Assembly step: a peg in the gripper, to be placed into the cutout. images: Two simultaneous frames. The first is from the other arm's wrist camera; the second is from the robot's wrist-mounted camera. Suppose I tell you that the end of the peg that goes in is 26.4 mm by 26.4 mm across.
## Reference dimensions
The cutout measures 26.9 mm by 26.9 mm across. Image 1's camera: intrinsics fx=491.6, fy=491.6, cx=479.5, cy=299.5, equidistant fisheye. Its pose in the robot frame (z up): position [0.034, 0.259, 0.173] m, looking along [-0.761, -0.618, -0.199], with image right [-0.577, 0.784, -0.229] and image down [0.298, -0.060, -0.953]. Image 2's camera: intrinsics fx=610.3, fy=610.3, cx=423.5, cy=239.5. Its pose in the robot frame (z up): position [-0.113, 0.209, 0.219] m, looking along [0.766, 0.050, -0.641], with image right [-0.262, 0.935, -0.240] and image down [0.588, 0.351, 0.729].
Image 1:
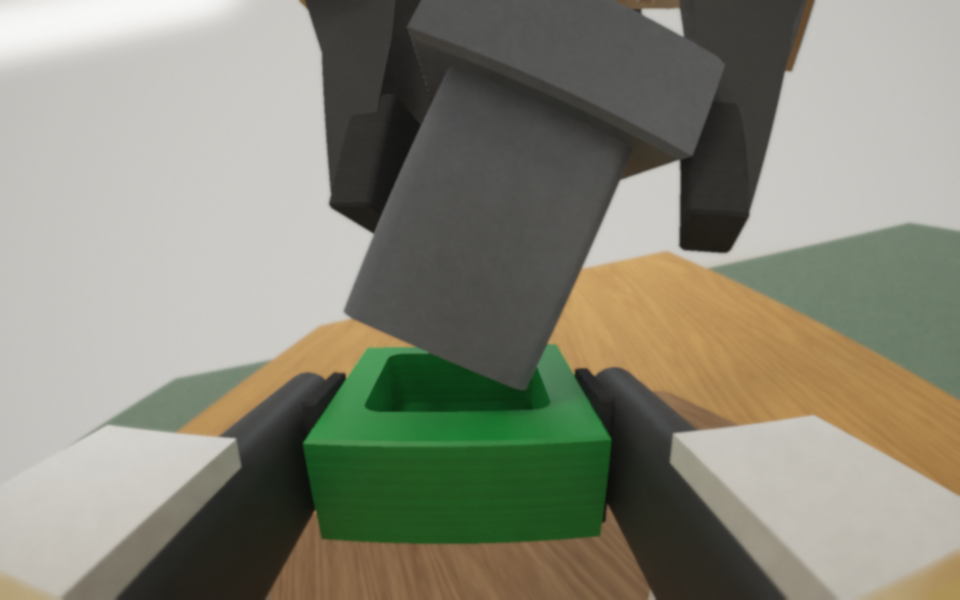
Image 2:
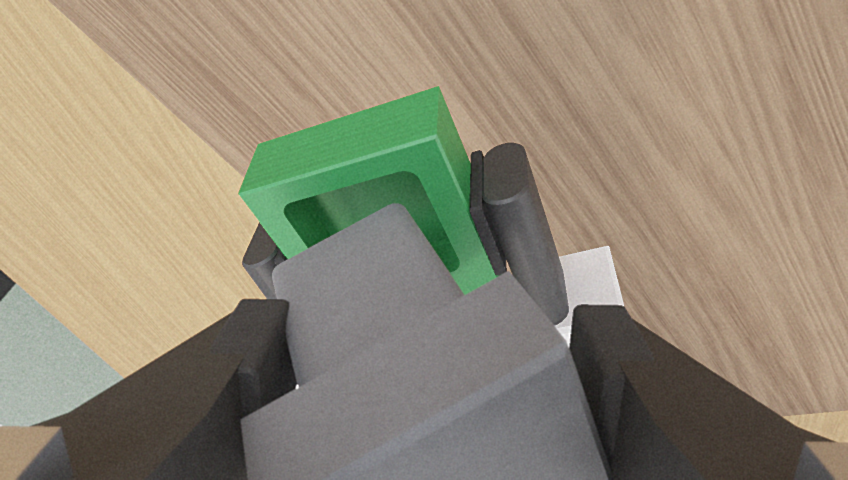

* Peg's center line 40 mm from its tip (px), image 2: (441, 452)
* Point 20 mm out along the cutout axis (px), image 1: (455, 255)
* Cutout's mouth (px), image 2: (374, 239)
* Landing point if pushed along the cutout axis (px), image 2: (370, 253)
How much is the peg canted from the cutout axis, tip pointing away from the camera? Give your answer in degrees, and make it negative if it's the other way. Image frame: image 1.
-2.3
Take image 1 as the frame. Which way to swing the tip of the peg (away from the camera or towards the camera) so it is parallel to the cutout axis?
Away
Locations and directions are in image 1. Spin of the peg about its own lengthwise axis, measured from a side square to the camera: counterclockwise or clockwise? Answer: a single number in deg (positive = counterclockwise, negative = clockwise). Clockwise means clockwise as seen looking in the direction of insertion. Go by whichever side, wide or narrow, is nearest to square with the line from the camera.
+1.1
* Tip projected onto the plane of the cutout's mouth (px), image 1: (442, 385)
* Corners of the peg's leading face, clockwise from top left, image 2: (266, 271), (401, 198), (450, 299), (333, 364)
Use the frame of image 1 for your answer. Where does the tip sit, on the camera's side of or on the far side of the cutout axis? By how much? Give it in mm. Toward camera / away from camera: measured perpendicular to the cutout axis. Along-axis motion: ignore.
Camera's side, 3.2 mm
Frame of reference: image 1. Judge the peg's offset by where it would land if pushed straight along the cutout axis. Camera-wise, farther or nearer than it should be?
Nearer
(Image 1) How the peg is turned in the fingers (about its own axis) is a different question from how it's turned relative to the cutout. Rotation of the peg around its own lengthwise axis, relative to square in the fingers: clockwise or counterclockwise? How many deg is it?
Counterclockwise, 22.3°
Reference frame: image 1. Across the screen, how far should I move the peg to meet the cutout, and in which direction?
2.7 mm to the right
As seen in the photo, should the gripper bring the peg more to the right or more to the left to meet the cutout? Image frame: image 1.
It should bring it more to the right.
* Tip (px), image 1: (440, 333)
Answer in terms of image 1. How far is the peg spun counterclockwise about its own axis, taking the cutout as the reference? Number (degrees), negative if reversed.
-1.1
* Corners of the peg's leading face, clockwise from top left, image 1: (338, 312), (377, 289), (512, 347), (528, 393)
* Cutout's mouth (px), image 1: (458, 377)
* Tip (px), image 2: (365, 286)
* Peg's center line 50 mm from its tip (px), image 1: (569, 42)
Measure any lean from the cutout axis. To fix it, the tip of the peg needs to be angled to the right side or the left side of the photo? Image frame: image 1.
It needs to be angled to the right side.
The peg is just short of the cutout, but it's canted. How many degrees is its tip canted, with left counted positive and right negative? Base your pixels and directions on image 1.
+24.8°
